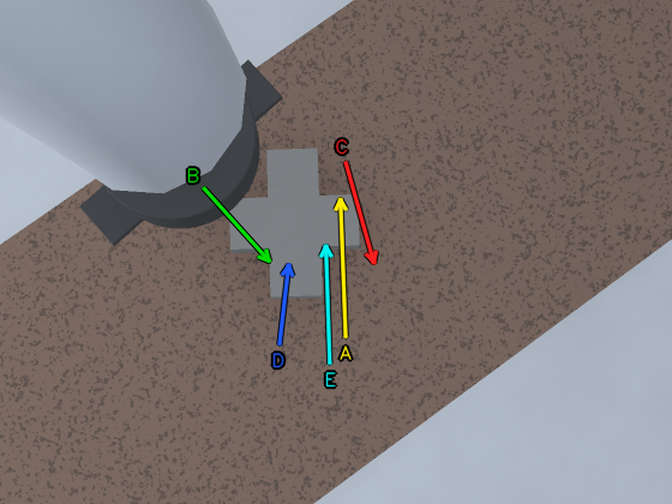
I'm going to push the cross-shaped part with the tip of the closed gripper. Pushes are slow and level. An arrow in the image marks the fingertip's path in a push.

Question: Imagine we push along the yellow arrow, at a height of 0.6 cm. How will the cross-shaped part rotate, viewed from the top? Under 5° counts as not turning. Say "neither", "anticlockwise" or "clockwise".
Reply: anticlockwise
